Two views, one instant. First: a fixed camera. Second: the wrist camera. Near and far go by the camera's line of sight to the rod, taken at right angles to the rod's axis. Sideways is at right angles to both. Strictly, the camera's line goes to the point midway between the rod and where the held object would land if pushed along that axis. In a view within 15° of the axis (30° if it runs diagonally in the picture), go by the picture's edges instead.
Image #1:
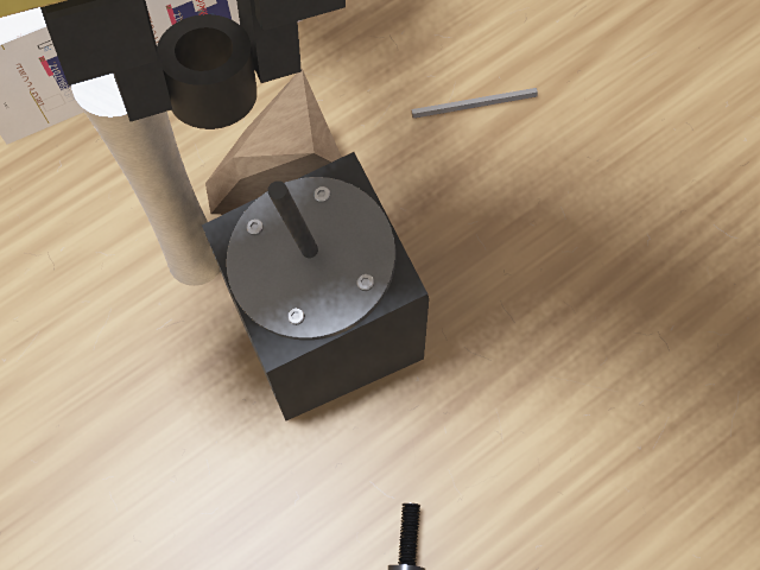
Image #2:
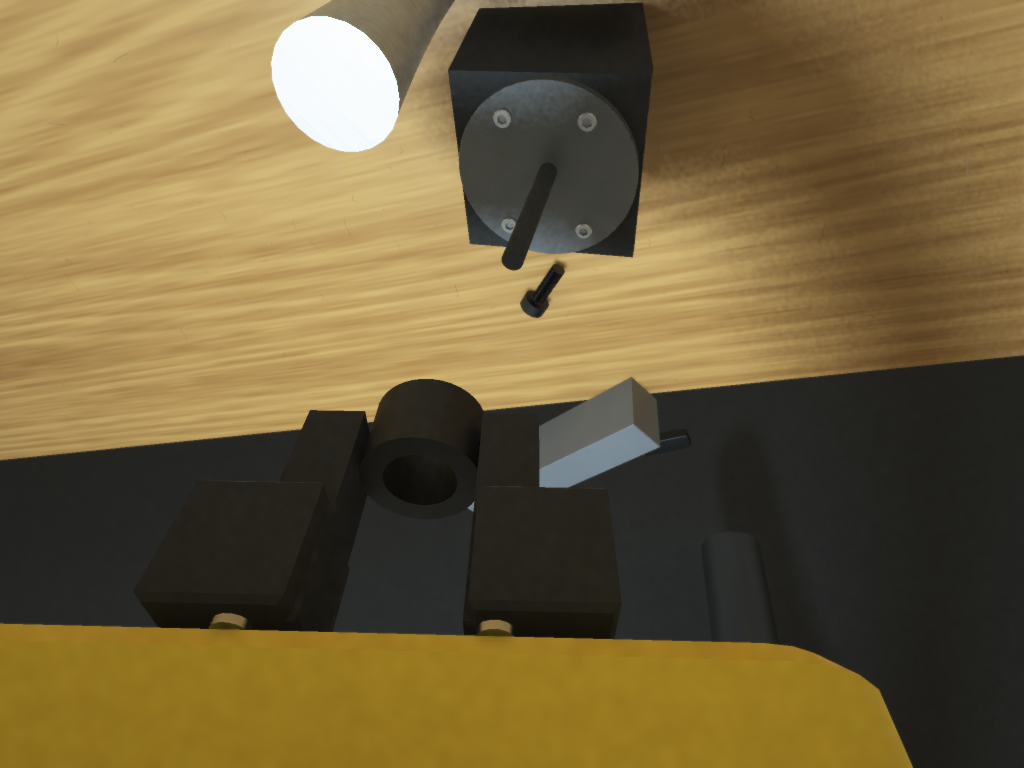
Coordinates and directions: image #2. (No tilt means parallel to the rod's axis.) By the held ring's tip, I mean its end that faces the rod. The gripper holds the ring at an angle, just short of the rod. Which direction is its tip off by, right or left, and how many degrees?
Left, 8 degrees

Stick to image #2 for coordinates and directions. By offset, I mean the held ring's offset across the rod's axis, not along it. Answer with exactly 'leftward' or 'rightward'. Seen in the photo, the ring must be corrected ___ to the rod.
rightward

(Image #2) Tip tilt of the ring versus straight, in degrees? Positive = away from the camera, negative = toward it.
+11°

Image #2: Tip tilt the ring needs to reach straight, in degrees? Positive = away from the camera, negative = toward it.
-11°

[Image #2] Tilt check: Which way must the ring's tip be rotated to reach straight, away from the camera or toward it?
The tip must be rotated 11° toward the camera.
